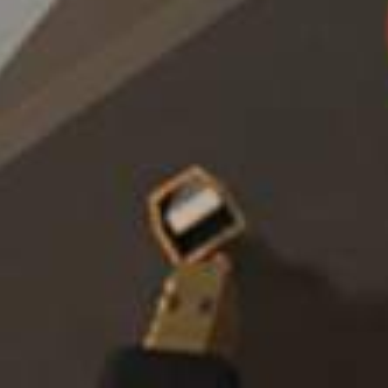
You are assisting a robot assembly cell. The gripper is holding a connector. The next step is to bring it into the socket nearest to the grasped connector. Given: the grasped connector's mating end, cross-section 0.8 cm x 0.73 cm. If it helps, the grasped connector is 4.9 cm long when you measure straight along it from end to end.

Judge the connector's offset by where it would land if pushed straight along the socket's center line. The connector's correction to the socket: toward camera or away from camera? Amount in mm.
Toward camera, 3.2 mm.

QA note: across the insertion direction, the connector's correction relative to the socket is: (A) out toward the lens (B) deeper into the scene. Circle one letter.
A

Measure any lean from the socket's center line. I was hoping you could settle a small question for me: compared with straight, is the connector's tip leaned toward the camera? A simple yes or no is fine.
Yes

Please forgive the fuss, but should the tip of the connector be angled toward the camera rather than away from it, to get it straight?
No

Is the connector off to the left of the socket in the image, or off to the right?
It's off to the right.

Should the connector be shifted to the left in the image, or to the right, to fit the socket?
It should be shifted to the left.

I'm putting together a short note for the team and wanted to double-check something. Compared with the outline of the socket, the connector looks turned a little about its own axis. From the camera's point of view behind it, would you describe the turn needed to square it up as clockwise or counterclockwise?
Counterclockwise
